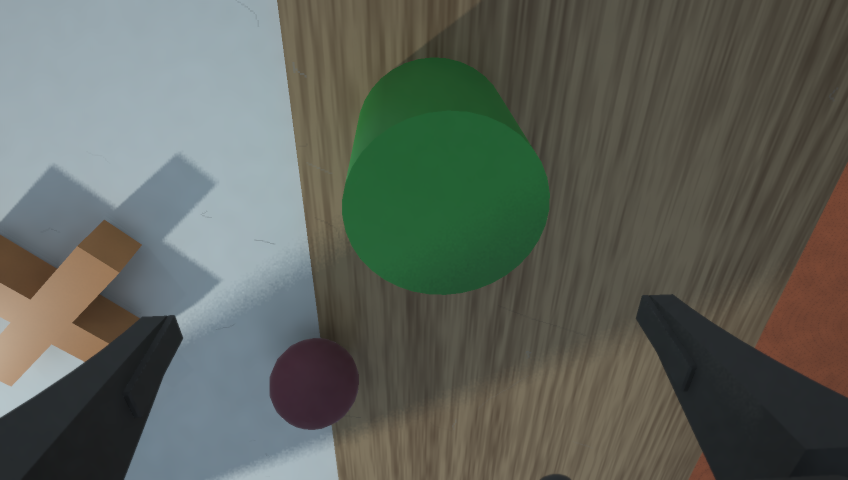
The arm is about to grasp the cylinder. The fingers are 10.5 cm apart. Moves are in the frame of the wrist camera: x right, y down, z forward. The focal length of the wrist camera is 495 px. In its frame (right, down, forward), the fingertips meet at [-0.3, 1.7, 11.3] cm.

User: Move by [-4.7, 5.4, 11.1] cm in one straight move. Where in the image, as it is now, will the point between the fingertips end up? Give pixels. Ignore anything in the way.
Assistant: [314, 396]

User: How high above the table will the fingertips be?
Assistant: 3.1 cm

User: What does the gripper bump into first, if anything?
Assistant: Nothing

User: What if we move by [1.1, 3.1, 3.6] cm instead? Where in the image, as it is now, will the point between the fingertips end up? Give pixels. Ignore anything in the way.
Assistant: [452, 400]

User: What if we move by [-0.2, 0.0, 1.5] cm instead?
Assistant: [404, 306]

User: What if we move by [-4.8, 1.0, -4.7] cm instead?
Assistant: [39, 445]

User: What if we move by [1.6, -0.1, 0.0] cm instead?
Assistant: [481, 310]

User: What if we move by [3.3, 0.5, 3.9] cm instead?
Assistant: [523, 313]

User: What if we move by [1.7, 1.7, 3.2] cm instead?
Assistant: [471, 356]

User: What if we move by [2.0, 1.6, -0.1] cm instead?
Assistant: [500, 384]

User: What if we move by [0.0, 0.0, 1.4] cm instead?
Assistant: [413, 307]
